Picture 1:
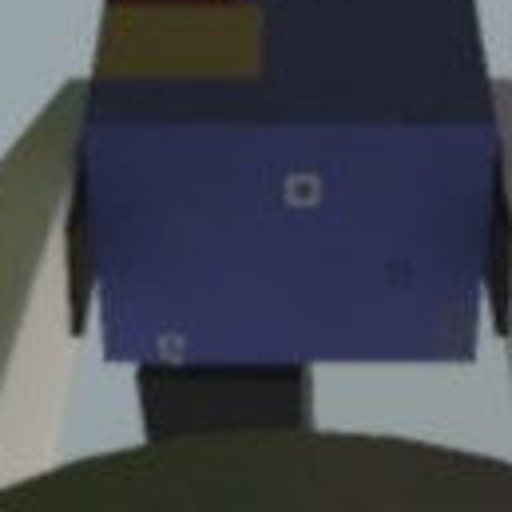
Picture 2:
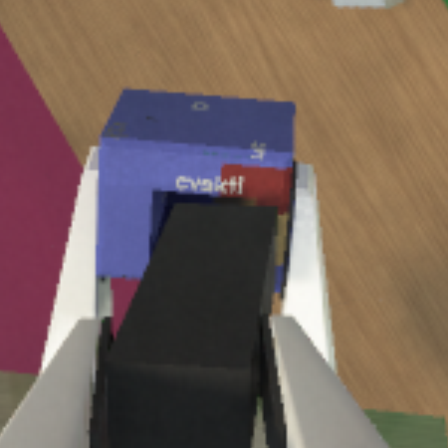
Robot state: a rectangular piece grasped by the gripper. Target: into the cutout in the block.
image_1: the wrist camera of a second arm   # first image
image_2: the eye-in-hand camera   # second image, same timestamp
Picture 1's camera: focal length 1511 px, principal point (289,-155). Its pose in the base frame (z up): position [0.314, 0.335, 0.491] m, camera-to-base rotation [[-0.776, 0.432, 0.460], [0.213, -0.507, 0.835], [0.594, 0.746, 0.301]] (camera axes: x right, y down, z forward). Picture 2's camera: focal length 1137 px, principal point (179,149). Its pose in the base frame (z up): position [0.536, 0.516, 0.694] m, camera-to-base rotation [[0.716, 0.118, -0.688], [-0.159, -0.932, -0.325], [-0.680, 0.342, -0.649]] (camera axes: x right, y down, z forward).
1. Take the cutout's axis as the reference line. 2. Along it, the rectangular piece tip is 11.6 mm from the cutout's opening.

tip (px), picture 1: (224,327)
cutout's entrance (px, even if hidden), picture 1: (269,276)
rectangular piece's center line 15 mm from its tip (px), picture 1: (232,412)
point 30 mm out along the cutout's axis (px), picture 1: (271,472)
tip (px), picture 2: (225,240)
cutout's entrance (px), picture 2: (201,230)
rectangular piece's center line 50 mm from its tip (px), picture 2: (186,379)
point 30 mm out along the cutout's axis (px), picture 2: (184,311)
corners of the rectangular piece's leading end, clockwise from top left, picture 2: (175,202), (277,206), (276,278), (175,273)
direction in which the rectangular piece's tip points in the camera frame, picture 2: [0.14, -0.27, 0.95]
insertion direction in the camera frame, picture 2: [0.10, -0.34, 0.93]
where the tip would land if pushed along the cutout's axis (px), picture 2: (230,213)
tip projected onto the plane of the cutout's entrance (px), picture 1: (221,247)
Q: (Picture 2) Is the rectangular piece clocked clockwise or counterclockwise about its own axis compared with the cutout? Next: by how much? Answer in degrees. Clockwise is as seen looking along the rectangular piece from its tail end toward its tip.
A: counterclockwise, 4°
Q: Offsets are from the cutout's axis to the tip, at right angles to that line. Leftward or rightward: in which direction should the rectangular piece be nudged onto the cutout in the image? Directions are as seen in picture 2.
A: Leftward
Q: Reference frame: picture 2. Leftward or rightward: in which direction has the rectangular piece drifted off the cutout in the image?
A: Rightward
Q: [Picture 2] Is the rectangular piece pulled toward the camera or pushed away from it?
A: pulled
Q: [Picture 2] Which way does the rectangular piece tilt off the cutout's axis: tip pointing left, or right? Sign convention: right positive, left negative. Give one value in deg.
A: 3
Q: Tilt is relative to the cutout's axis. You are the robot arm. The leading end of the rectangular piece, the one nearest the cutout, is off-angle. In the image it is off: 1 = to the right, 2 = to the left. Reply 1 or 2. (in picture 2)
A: 1
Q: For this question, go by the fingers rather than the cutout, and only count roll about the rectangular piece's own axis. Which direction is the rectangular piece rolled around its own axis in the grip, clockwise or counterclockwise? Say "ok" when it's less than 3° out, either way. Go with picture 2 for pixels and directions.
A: ok
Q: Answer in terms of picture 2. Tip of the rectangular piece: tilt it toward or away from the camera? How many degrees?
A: Toward, 4°
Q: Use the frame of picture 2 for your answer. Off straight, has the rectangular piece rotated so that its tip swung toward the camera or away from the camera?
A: Away from the camera
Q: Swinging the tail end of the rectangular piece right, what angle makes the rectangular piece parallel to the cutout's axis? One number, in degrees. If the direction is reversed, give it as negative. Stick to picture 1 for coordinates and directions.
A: -2
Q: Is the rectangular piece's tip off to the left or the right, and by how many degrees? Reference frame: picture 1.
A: The left, 2°
